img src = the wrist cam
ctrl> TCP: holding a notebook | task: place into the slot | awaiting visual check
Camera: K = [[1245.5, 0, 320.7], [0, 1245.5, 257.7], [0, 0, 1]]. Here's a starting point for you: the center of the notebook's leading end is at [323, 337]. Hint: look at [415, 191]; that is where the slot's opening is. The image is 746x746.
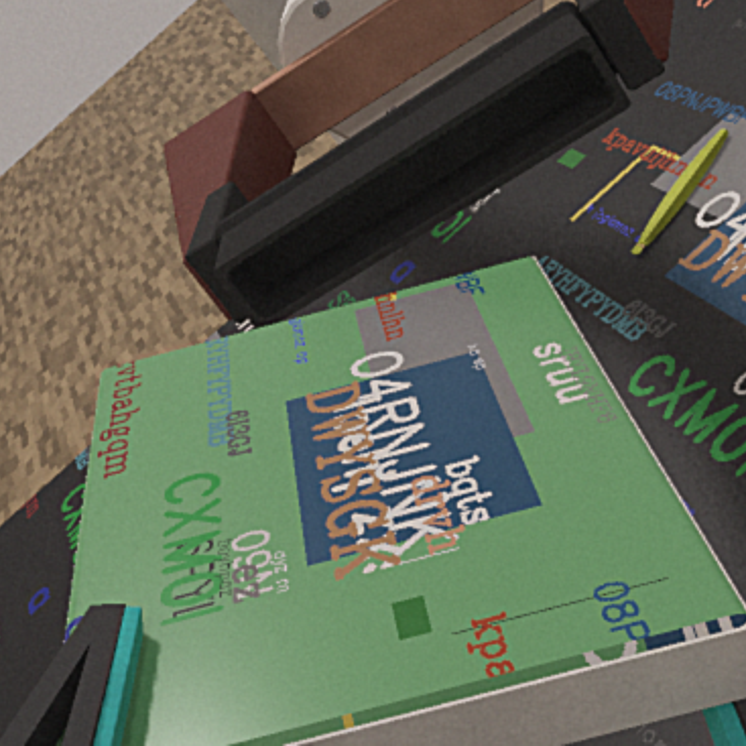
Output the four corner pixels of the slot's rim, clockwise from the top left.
[224, 274], [584, 46], [619, 103], [262, 322]

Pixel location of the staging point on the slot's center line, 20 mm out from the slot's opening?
[421, 232]

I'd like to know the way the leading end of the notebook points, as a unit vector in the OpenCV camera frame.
[-0.09, -0.41, 0.91]

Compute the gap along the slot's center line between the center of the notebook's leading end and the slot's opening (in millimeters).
23 mm

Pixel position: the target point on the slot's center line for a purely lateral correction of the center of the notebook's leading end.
[423, 238]

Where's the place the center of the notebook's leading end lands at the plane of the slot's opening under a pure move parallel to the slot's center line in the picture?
[324, 283]

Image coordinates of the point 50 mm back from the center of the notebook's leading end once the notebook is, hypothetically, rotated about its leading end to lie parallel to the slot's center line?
[318, 501]

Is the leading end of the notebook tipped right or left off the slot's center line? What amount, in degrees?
Left, 6°

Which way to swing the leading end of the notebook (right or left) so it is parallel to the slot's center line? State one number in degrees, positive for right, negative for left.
+6

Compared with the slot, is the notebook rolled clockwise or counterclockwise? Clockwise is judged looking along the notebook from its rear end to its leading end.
Clockwise

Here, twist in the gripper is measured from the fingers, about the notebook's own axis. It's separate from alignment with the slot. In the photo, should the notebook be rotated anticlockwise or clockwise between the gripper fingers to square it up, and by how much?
It should be rotated 14° clockwise between the fingers.

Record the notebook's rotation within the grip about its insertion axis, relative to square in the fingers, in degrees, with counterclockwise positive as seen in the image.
+14°

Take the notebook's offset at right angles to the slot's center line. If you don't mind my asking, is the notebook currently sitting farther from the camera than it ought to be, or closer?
farther

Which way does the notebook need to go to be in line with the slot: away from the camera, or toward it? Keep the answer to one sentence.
It needs to go toward the camera.

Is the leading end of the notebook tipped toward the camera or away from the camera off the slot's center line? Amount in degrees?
Toward, 1°

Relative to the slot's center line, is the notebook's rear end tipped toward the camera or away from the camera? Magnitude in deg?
Away, 1°
